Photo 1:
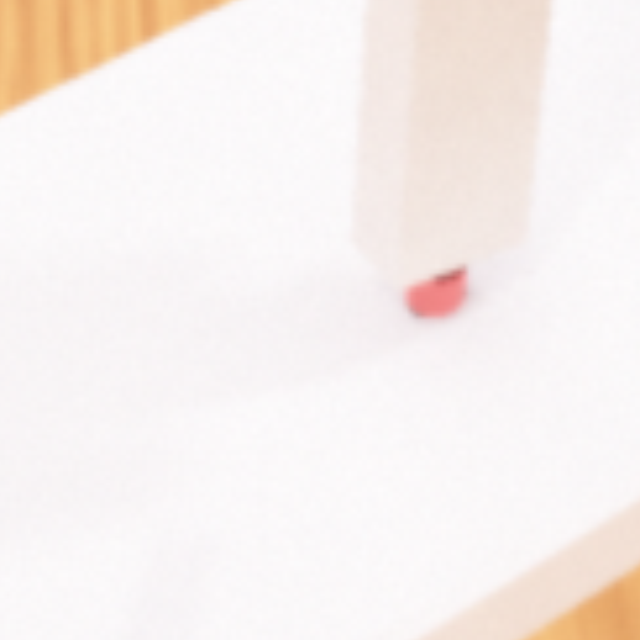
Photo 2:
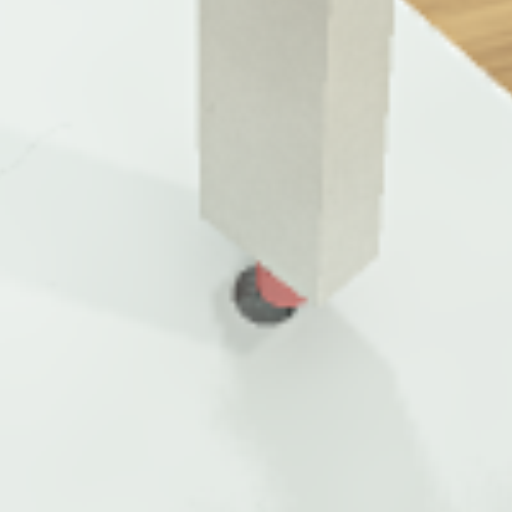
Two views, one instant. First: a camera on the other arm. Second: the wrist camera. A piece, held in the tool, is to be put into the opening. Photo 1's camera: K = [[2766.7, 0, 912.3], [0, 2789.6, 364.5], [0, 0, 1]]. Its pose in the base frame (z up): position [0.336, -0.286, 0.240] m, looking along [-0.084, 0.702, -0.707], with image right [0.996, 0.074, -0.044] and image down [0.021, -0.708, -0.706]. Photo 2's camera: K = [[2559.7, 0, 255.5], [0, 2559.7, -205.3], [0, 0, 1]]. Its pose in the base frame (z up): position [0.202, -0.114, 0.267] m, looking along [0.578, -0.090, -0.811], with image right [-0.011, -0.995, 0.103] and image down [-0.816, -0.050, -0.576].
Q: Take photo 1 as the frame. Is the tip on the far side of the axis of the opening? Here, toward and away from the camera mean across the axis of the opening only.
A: No
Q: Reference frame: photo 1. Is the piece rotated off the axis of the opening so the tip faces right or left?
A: Left
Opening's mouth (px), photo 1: (435, 296)
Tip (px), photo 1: (434, 299)
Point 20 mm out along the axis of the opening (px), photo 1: (389, 95)
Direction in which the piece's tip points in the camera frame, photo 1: [-0.18, 0.75, 0.64]
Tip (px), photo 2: (287, 283)
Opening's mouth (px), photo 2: (265, 294)
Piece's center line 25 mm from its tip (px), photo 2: (292, 54)
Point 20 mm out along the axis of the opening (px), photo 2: (297, 170)
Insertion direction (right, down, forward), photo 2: [-0.10, 0.58, 0.81]
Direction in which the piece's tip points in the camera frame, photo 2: [-0.01, 0.74, 0.67]
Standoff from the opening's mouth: 0.0011 m
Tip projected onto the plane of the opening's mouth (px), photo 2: (285, 289)
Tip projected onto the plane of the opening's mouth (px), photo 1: (436, 309)
